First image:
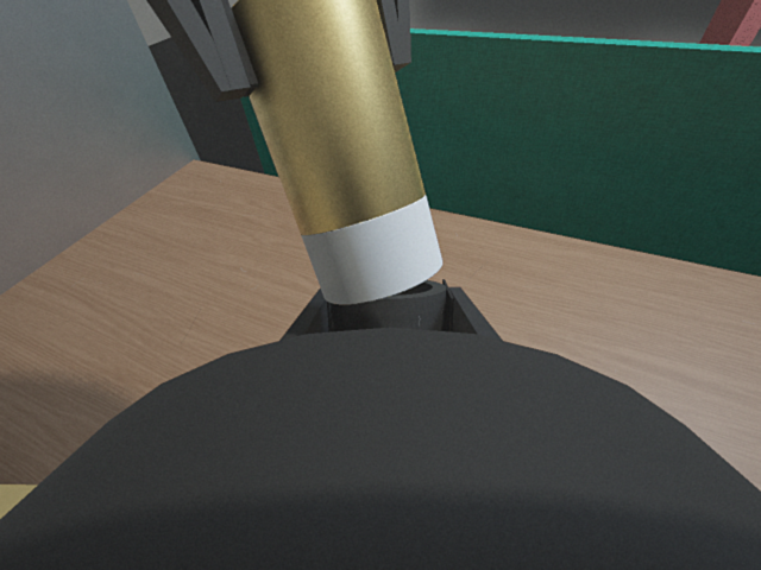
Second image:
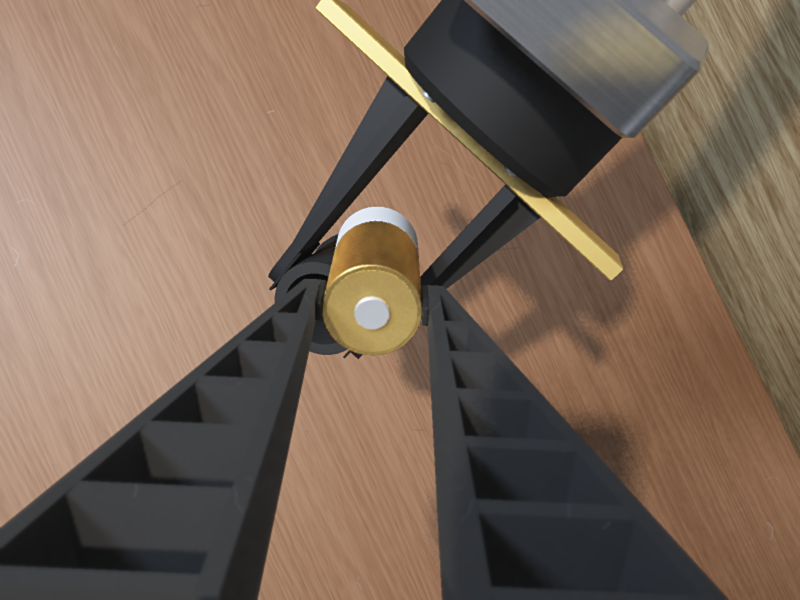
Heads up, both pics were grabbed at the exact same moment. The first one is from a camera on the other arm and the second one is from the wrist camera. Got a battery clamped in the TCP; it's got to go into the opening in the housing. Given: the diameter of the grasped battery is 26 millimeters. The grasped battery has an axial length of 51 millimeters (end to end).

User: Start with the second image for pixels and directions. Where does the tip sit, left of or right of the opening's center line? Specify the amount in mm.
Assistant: 25.7 mm right
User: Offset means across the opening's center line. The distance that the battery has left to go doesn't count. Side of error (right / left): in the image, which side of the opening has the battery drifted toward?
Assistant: Right
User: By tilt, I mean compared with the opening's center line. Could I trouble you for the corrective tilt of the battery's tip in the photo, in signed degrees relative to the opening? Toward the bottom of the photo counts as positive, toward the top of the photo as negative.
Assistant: +4°
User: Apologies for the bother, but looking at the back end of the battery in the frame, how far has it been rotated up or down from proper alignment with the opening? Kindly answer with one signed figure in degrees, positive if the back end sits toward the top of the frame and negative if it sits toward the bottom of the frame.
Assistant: -4°
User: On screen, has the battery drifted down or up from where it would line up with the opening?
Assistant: Up
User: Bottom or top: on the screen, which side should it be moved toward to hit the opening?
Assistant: bottom
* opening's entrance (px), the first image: (390, 286)
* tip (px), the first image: (382, 278)
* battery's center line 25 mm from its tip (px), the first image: (345, 158)
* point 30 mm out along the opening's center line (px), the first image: (389, 190)
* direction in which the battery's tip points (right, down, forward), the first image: [0.29, 0.91, 0.30]
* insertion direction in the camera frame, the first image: [0.01, 0.98, 0.19]
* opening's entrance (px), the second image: (319, 309)
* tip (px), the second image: (377, 245)
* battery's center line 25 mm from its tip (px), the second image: (375, 275)
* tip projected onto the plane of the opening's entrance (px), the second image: (386, 237)
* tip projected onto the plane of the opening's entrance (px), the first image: (383, 320)
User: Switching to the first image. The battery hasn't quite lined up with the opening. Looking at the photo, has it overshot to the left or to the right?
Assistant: It has overshot to the left.
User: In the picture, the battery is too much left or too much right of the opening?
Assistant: Too much left
